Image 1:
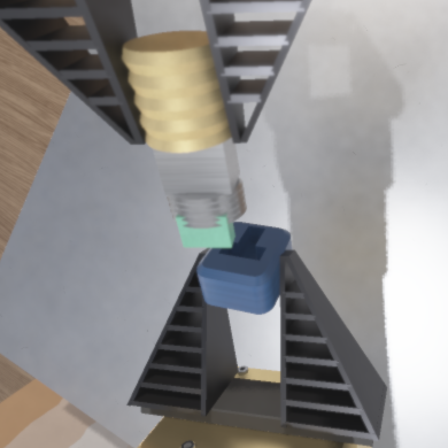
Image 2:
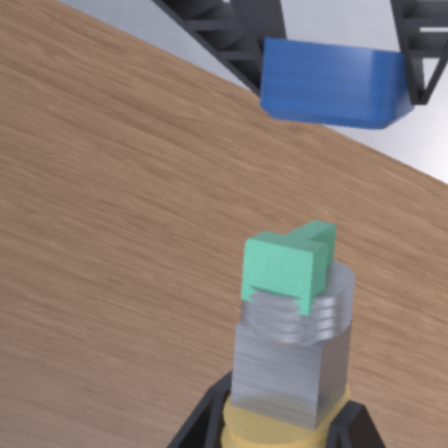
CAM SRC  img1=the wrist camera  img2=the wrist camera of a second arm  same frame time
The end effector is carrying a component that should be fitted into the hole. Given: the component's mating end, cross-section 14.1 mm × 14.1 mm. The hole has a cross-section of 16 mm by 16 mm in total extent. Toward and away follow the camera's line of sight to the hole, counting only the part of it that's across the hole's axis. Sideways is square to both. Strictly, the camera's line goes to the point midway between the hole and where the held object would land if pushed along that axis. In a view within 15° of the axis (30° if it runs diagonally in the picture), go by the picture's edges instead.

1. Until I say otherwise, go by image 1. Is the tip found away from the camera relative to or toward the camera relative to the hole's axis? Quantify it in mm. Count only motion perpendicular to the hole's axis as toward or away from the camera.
16.0 mm toward
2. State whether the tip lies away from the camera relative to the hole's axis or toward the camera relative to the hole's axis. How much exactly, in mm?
16.0 mm toward
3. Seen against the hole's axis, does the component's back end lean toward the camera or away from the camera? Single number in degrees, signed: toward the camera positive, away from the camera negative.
0
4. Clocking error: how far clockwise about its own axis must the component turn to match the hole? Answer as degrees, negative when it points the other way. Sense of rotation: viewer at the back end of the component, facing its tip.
13
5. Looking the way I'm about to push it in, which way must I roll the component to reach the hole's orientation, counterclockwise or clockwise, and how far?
Clockwise, 13°.
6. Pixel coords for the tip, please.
(214, 232)
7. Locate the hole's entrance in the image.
(248, 241)
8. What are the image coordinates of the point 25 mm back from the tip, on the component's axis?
(199, 162)
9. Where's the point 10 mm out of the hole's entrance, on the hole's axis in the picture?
(244, 220)
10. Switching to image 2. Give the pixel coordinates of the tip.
(304, 232)
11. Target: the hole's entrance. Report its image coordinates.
(349, 115)
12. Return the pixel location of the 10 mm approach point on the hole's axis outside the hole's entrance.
(345, 157)
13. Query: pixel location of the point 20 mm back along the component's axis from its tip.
(295, 330)
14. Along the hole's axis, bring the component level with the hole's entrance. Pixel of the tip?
(313, 127)
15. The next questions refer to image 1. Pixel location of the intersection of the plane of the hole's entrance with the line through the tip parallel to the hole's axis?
(225, 280)
